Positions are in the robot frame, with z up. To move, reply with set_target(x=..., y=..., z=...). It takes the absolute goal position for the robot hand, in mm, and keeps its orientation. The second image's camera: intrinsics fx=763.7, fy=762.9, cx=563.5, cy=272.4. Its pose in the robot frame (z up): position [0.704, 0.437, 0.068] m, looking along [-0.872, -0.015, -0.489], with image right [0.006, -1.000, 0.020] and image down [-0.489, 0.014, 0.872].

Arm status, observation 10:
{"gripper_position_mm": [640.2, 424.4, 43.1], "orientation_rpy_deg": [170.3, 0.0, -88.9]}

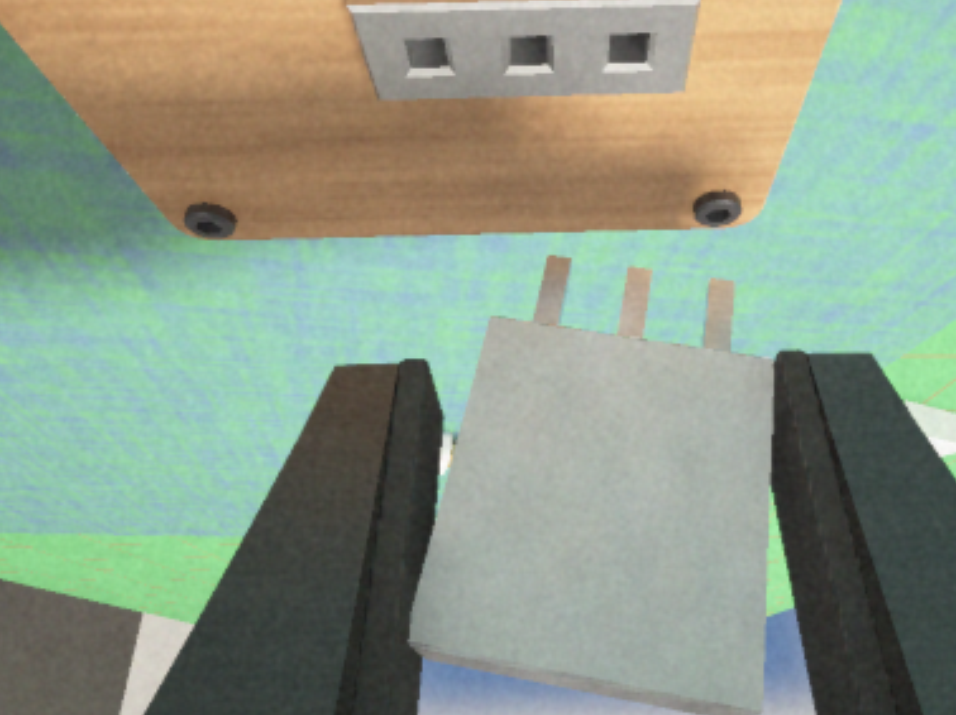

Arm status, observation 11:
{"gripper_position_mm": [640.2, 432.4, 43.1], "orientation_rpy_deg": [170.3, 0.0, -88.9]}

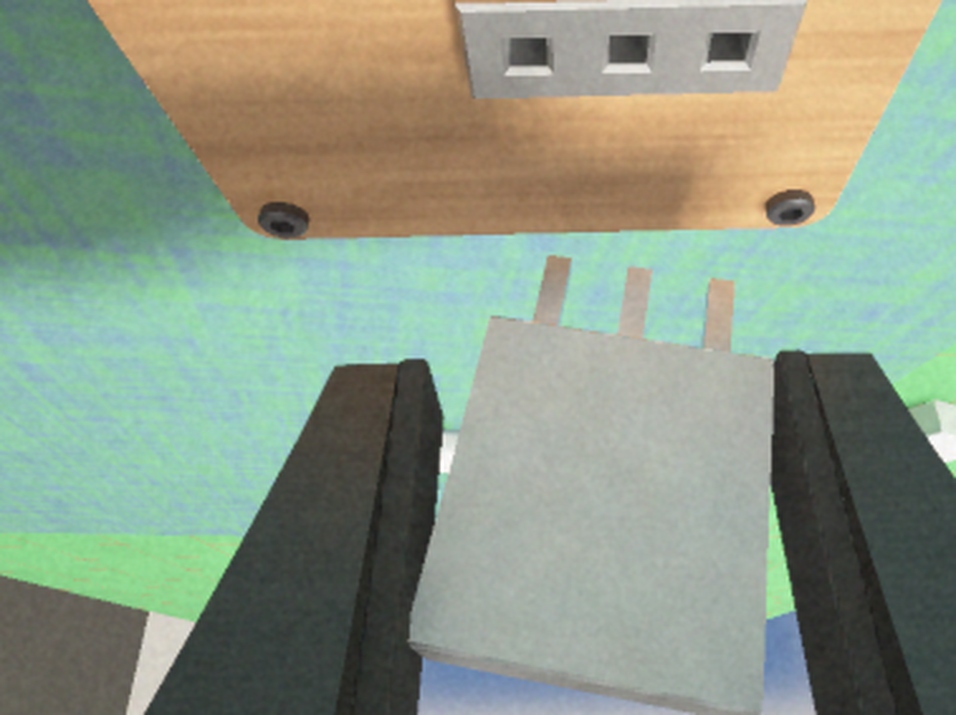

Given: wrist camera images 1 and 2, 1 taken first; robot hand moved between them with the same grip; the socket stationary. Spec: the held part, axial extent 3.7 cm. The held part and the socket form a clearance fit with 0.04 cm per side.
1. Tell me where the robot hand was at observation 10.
[640.2, 424.4, 43.1]

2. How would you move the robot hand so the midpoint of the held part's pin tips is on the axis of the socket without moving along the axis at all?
set_target(x=661.9, y=434.7, z=43.1)

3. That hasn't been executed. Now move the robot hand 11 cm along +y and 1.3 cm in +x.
set_target(x=653.2, y=542.4, z=43.1)
